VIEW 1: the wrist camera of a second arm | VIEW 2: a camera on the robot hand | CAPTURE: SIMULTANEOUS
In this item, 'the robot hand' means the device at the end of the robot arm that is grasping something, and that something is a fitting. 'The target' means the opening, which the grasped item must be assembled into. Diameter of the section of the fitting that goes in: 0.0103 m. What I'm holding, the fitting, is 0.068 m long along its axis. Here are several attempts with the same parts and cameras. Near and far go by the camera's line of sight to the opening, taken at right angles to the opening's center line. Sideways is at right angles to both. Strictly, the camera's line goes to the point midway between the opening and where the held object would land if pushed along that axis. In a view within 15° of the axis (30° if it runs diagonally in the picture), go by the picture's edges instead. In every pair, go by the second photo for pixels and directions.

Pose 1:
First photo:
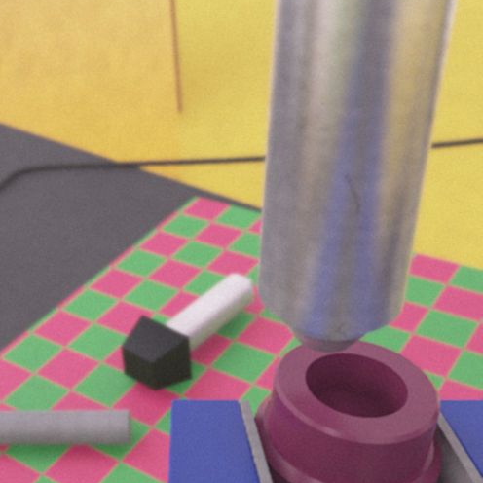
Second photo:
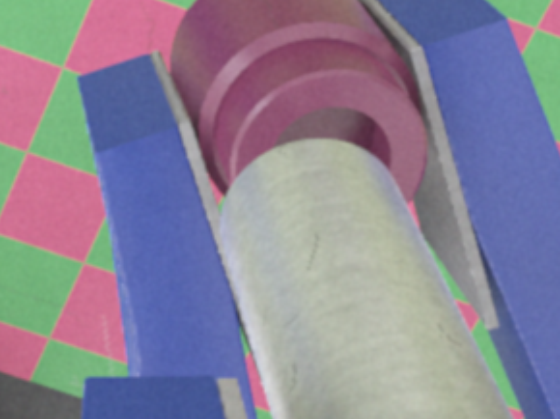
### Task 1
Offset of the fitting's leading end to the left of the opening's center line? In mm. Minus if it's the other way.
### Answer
3.2

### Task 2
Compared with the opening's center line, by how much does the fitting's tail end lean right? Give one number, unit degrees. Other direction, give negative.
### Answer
-3

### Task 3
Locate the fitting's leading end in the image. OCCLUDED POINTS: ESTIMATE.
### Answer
[297, 185]

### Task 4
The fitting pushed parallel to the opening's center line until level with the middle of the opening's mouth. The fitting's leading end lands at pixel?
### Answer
[283, 158]

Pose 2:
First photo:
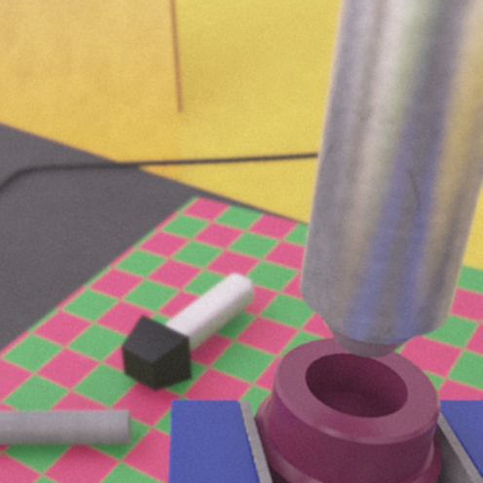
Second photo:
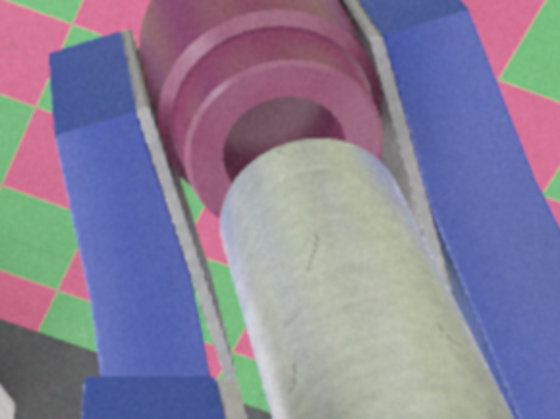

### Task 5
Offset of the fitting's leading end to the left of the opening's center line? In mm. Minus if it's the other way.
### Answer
0.0

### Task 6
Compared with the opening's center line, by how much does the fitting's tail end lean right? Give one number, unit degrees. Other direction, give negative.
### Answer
0

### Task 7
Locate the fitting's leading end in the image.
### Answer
[297, 185]

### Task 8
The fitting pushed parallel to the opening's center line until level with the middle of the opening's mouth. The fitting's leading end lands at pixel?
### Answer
[284, 151]

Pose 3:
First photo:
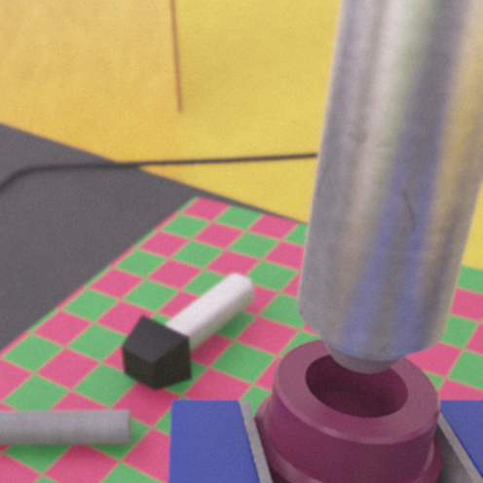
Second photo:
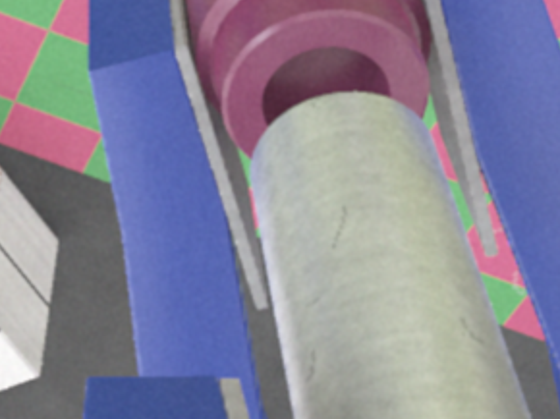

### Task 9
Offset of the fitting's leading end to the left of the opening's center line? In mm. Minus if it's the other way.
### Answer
0.1

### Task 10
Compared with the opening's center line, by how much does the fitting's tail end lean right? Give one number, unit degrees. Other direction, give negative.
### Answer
0

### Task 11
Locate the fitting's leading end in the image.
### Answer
[332, 128]

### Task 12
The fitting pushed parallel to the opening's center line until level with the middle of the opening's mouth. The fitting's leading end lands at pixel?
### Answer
[325, 100]

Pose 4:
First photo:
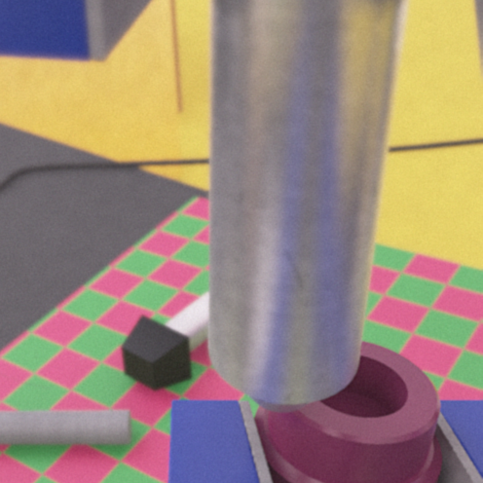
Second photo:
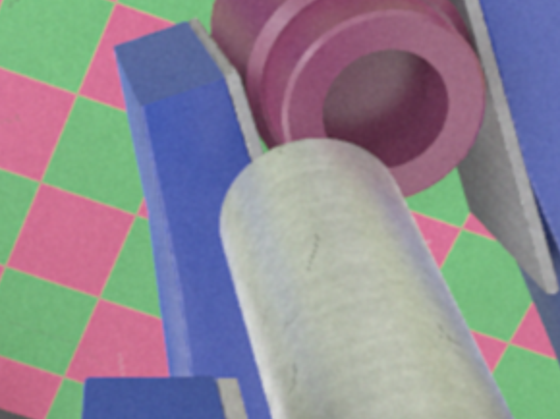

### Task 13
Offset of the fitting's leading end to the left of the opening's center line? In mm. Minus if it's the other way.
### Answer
7.3

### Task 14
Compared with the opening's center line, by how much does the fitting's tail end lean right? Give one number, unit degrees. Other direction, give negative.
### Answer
-3

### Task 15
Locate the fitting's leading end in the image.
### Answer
[297, 185]

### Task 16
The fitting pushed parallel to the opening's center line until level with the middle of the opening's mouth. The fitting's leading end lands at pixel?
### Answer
[292, 177]

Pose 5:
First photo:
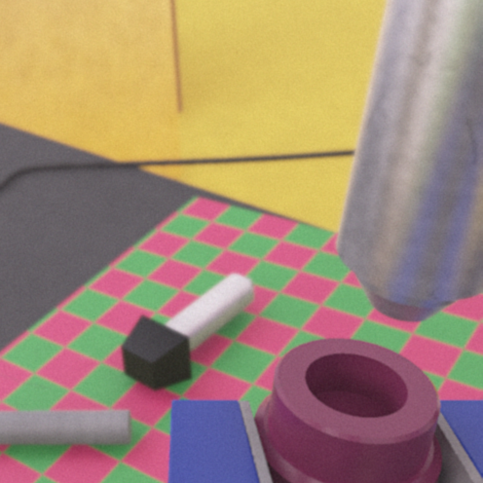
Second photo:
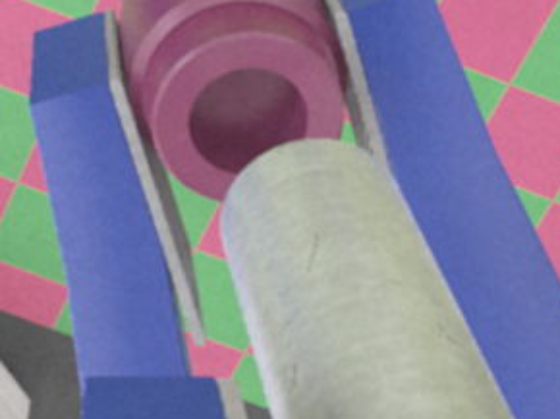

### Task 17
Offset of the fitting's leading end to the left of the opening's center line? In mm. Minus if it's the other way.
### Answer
-2.4

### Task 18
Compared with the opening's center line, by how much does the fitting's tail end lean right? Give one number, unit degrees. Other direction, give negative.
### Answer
2

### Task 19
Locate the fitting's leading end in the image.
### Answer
[297, 185]

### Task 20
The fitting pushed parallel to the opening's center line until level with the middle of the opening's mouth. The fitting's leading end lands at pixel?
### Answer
[278, 125]
